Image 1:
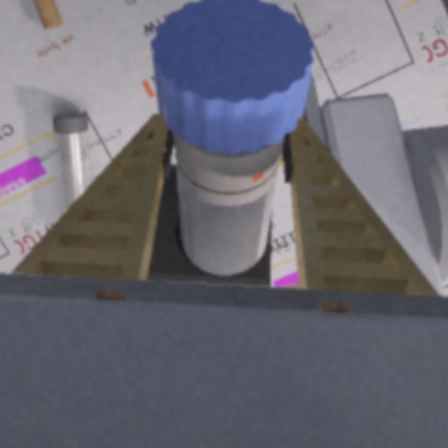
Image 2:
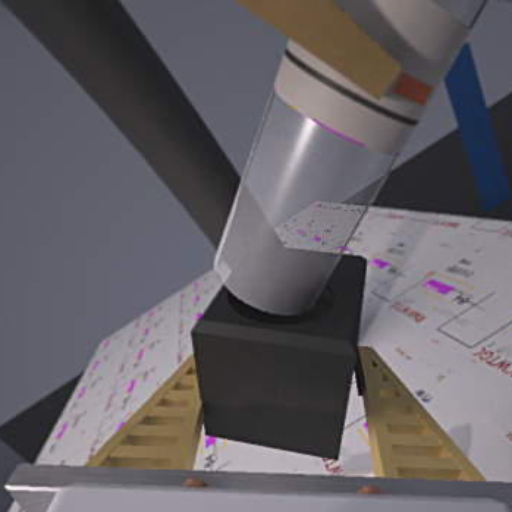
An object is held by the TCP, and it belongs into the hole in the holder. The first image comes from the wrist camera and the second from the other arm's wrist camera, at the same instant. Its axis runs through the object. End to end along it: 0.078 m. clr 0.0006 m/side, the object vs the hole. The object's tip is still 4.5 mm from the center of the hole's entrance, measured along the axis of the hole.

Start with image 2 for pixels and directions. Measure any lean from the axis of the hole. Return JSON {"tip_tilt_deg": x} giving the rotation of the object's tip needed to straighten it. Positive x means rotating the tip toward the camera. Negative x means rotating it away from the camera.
{"tip_tilt_deg": 5}
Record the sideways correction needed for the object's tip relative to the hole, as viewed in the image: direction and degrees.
Right, 21°
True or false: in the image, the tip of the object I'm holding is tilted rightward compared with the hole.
False
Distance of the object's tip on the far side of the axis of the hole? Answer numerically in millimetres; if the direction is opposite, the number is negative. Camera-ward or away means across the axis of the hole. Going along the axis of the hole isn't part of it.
-1.7
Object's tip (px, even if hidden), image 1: (224, 236)
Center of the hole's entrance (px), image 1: (216, 226)
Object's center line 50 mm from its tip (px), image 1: (228, 133)
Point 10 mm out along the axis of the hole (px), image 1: (216, 222)
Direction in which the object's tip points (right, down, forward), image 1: [0.00, 0.66, 0.75]
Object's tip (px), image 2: (264, 281)
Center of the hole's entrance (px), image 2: (281, 294)
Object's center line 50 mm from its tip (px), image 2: (371, 48)
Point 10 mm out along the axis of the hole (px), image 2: (282, 258)
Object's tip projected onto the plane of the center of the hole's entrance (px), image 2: (265, 297)
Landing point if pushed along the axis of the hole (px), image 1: (223, 238)
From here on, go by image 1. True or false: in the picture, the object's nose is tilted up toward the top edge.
False
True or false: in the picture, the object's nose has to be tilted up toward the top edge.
True
